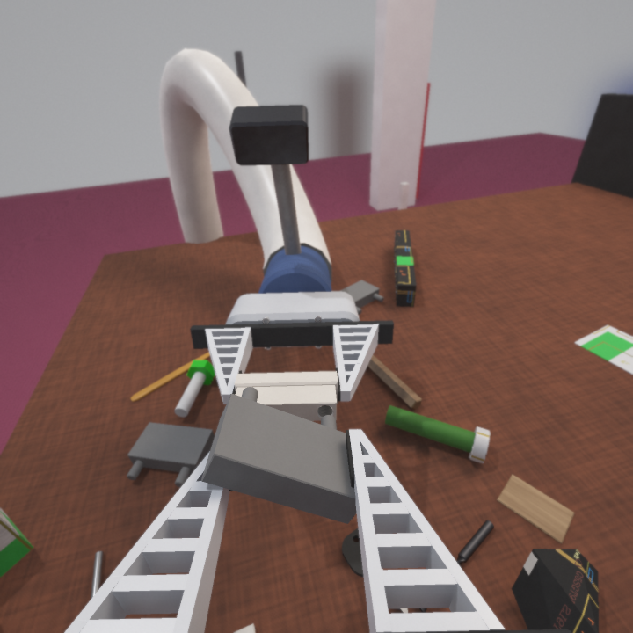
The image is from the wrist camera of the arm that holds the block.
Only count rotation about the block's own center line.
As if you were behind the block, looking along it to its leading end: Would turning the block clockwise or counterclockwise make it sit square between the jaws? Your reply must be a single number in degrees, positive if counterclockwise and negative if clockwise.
27
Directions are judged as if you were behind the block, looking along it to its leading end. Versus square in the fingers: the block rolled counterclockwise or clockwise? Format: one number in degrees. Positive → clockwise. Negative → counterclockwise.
27
